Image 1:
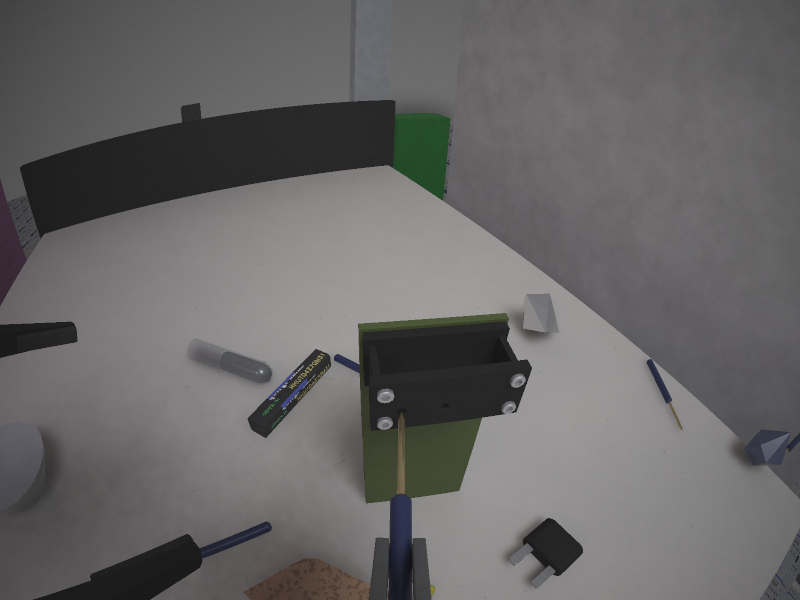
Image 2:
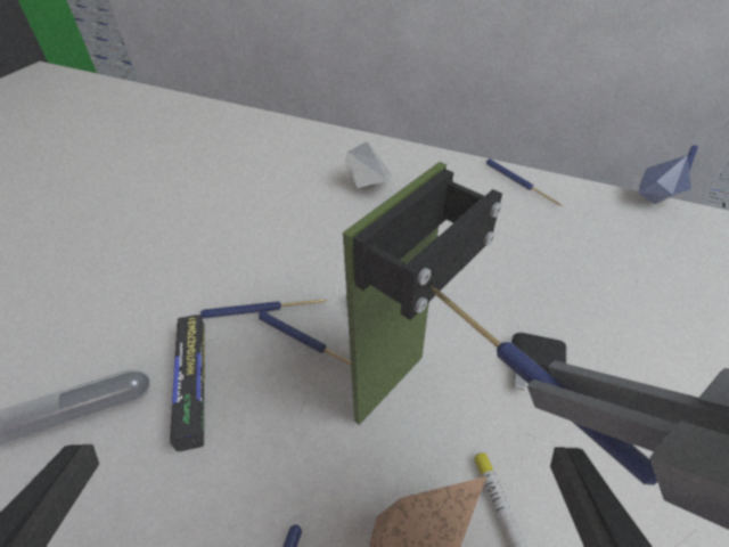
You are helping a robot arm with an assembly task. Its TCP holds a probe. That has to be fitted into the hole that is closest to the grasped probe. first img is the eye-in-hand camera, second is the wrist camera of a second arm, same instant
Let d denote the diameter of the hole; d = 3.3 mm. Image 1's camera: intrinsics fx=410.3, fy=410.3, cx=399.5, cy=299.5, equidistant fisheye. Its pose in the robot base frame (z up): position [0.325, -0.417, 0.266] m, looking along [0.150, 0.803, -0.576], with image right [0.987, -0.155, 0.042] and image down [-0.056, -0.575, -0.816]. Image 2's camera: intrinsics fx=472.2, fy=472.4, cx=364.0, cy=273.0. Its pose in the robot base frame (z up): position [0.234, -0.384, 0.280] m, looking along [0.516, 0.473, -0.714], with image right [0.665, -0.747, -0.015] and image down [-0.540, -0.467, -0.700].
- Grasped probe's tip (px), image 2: (430, 286)
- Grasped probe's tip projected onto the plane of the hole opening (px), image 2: (429, 286)
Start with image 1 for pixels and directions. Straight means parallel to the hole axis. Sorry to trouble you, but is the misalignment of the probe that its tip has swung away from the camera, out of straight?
No
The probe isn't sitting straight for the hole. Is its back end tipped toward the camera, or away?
Away
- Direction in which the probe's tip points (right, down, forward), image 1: [0.01, -0.62, 0.78]
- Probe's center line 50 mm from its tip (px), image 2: (530, 371)
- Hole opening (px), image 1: (401, 411)
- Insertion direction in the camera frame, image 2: [-0.75, -0.46, 0.47]
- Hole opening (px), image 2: (430, 285)
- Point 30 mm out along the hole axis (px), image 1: (416, 476)
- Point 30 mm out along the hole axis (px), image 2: (495, 323)
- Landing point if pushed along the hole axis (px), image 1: (401, 412)
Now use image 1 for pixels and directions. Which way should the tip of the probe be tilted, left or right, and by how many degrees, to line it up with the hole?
Left, 10 degrees
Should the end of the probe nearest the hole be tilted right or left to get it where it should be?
left
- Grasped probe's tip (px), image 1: (401, 412)
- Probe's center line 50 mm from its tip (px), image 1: (400, 532)
